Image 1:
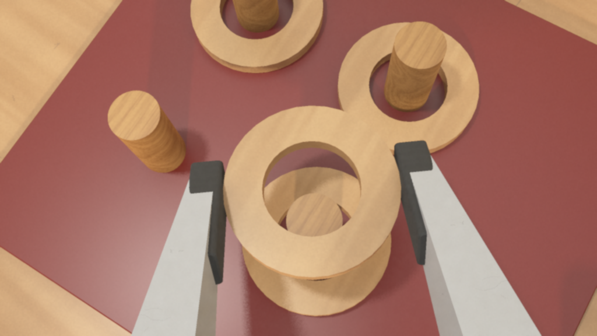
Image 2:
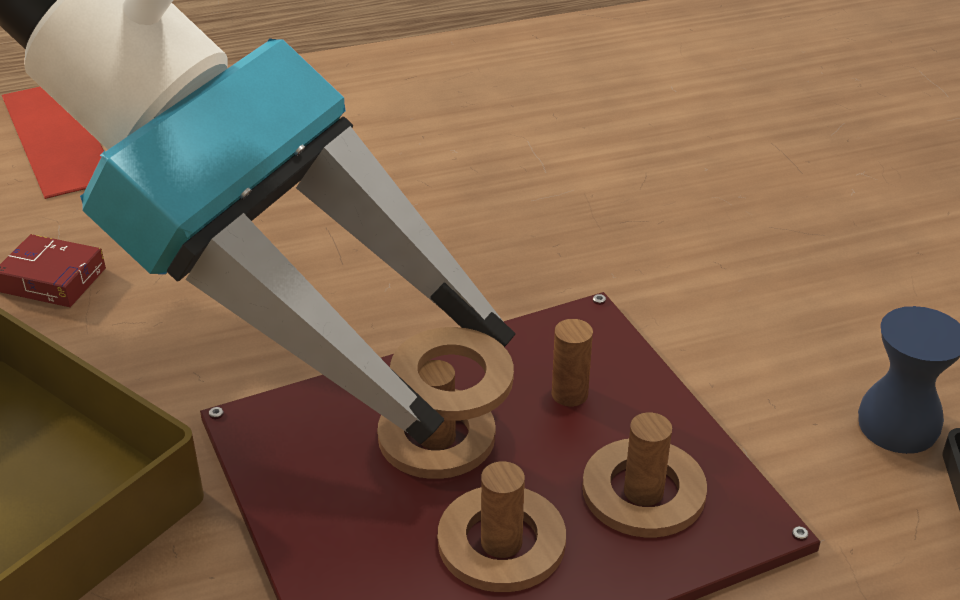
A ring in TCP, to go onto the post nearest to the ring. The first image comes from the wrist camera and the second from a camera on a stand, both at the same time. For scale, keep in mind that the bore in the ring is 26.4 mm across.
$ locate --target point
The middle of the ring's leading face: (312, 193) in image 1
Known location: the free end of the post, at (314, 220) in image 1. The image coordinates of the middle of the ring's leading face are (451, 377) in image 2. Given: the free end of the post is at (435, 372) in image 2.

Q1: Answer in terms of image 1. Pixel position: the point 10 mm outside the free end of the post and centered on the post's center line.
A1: (313, 212)
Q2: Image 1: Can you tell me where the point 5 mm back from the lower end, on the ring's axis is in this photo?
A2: (311, 188)
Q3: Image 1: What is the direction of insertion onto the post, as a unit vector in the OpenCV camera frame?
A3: [0.04, 0.28, 0.96]
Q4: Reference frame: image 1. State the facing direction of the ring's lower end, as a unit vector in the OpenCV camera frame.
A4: [0.04, 0.31, 0.95]
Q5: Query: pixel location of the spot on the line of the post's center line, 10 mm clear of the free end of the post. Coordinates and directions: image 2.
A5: (434, 353)
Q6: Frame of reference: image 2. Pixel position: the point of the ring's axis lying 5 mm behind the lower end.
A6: (451, 368)
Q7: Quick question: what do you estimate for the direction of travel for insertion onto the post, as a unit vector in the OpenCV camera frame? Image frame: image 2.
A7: [0.00, 0.78, 0.62]
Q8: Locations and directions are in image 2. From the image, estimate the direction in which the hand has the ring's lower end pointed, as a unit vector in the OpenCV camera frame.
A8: [-0.03, 0.77, 0.64]
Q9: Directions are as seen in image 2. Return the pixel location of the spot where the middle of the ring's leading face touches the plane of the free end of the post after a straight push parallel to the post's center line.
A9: (451, 379)
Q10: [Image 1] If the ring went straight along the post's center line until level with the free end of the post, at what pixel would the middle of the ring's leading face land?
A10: (312, 193)
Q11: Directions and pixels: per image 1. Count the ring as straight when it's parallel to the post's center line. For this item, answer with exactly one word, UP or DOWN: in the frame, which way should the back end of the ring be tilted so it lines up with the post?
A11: DOWN
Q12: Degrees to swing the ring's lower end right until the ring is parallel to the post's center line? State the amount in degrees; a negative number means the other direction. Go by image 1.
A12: 0
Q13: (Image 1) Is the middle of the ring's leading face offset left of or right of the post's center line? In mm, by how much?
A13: 0.6 mm left
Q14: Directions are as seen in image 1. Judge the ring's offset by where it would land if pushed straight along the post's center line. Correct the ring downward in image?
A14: Yes
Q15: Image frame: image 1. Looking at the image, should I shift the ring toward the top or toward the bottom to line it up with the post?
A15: Shift it toward the bottom of the image.
